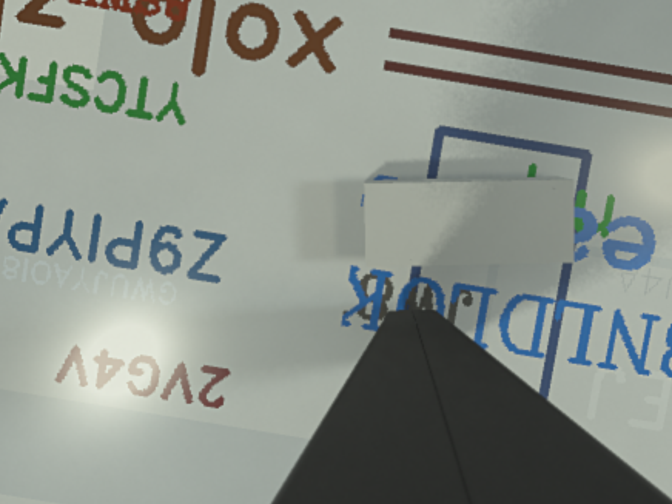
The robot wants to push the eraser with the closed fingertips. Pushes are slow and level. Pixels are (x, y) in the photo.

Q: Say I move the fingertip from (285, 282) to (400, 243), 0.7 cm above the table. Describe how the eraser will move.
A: It slides along with almost no turn.
